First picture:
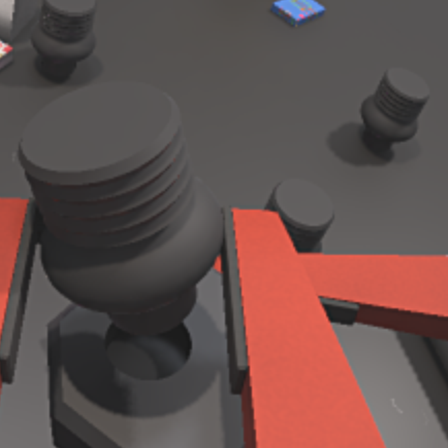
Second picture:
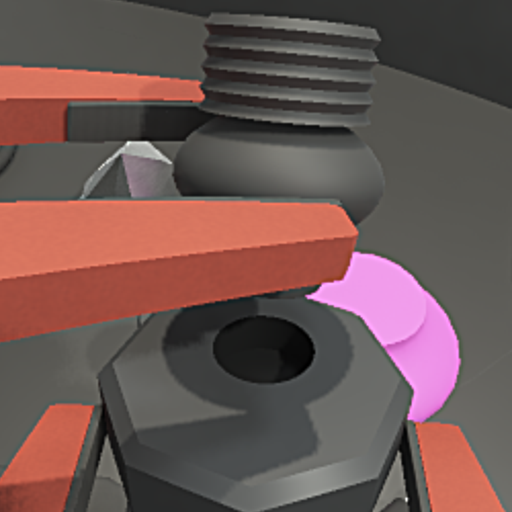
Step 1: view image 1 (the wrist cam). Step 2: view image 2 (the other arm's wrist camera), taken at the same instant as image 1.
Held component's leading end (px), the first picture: (152, 301)
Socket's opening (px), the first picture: (148, 342)
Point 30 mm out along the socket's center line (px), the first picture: (160, 234)
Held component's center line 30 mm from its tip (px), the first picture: (106, 159)
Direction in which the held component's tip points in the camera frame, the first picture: [0.23, 0.76, 0.61]
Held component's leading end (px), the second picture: (268, 280)
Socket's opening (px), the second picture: (263, 348)
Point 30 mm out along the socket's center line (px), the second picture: (273, 172)
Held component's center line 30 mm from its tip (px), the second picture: (288, 66)
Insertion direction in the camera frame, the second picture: [-0.03, 0.69, 0.72]
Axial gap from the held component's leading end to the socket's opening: 12.7 mm
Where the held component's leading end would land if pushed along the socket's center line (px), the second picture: (264, 347)
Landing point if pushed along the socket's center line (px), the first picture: (147, 341)
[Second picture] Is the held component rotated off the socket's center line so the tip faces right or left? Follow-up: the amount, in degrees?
Left, 2°
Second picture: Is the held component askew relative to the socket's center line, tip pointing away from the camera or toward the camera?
Toward
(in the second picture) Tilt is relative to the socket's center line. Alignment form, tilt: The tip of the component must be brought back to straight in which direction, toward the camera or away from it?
The tip must be brought back 17° away from the camera.
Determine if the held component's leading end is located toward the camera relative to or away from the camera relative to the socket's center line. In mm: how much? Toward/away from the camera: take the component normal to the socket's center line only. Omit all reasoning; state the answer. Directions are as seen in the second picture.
Away, 0.1 mm
